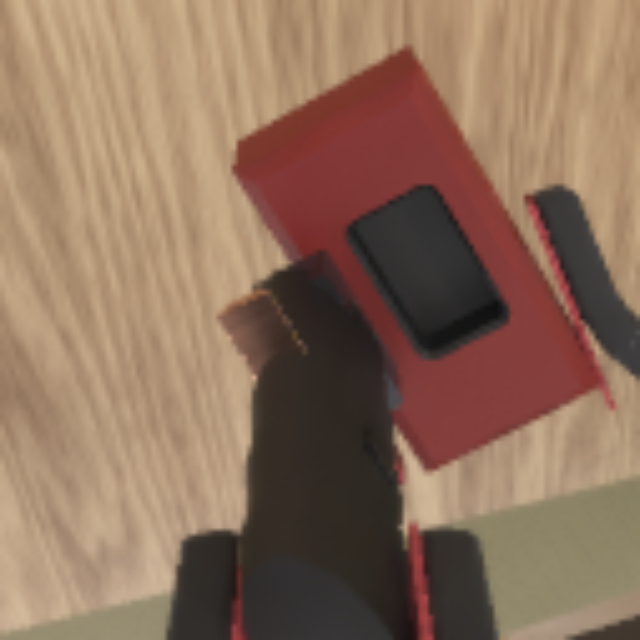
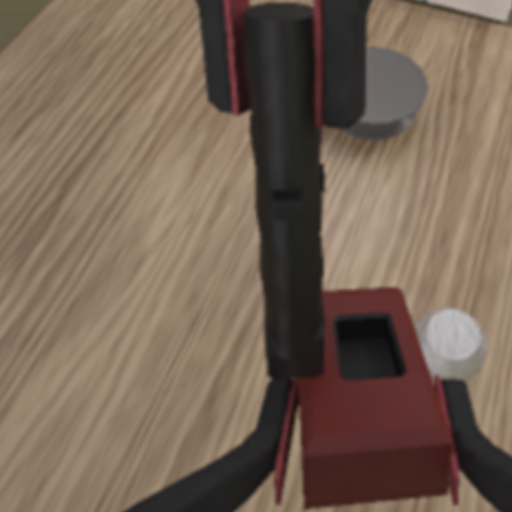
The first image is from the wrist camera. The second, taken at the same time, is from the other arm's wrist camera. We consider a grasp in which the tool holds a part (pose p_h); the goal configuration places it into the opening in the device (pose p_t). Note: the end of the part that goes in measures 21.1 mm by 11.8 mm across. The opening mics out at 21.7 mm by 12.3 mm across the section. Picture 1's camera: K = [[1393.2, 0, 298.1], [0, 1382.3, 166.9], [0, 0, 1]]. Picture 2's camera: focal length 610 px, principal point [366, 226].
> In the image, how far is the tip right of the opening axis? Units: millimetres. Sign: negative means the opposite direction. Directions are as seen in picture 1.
-14.3
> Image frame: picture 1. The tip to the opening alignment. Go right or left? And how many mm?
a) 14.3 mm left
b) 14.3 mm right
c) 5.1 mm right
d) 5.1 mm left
b
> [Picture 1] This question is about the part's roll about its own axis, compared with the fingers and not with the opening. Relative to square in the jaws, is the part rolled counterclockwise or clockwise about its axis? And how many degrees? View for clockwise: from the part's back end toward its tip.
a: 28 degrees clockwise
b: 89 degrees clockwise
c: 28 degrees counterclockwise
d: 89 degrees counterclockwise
c
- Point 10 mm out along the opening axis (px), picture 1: [434, 305]
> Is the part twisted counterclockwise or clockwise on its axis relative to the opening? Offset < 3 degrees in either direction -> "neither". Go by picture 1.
neither
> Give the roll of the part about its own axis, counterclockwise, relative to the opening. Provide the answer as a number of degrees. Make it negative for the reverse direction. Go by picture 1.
-1
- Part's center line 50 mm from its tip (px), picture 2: [285, 122]
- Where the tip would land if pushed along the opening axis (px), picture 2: [295, 347]
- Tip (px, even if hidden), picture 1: [325, 327]
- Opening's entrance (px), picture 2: [367, 343]
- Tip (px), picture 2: [295, 347]
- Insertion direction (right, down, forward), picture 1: [0.01, -0.31, 0.95]
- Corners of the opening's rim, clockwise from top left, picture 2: [335, 317], [387, 313], [404, 374], [344, 378]
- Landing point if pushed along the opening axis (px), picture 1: [325, 326]
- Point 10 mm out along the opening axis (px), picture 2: [368, 305]
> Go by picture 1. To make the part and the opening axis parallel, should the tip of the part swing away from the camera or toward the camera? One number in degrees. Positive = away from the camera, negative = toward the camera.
0
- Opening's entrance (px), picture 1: [428, 274]
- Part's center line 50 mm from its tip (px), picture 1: [329, 538]
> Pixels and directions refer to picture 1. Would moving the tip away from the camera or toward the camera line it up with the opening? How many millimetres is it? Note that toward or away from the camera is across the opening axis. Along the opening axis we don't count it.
Toward, 6.2 mm
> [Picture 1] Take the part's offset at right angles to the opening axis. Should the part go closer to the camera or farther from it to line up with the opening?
Closer
